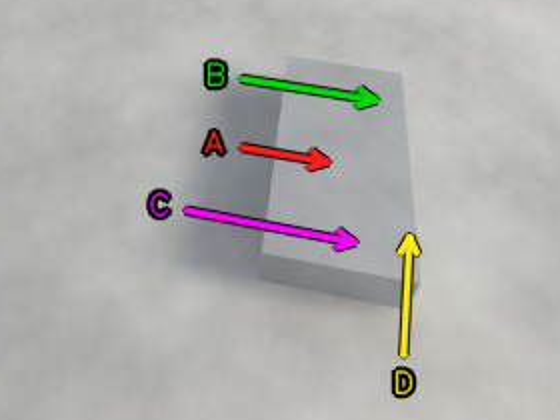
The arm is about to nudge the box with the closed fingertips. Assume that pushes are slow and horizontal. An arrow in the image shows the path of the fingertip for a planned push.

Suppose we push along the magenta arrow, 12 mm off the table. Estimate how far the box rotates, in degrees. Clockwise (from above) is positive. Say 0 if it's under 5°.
-28
